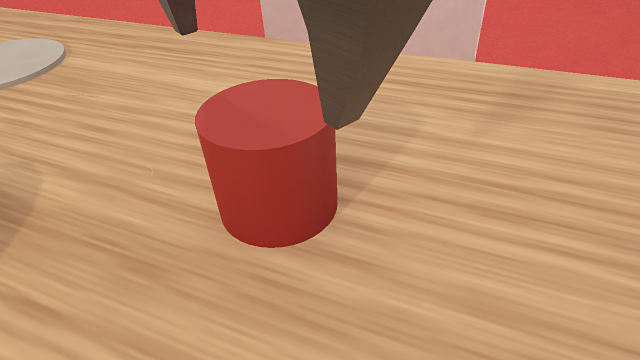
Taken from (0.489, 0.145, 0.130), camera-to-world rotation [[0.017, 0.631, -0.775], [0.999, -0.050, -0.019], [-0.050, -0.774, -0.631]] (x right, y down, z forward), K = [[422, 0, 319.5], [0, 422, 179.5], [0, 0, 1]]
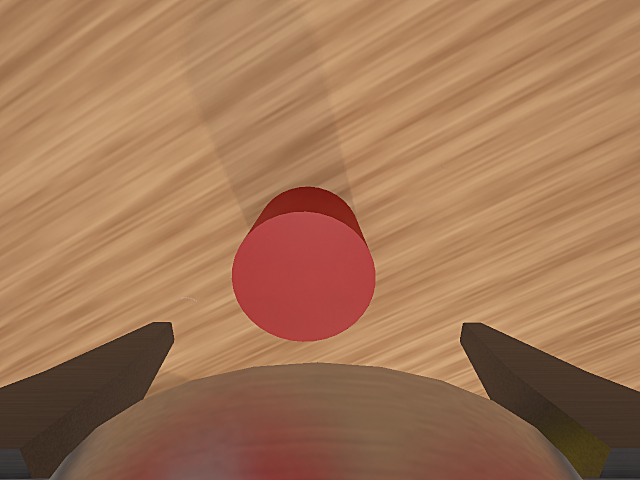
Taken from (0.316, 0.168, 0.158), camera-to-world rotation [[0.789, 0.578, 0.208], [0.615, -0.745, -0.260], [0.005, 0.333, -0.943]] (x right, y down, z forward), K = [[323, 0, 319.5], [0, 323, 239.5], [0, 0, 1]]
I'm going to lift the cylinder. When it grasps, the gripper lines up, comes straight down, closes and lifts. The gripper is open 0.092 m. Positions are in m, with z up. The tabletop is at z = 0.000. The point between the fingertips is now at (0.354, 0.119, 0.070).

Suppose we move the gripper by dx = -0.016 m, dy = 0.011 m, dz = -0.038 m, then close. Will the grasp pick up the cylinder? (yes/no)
yes

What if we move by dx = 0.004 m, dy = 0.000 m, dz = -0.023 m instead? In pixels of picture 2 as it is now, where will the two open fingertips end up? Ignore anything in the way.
(207, 300) and (442, 300)

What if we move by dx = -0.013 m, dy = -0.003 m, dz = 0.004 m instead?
(126, 322) and (430, 323)

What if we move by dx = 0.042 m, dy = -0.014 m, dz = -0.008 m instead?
(261, 399) and (502, 399)

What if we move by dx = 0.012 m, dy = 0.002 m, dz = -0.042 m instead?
(239, 285) and (444, 286)
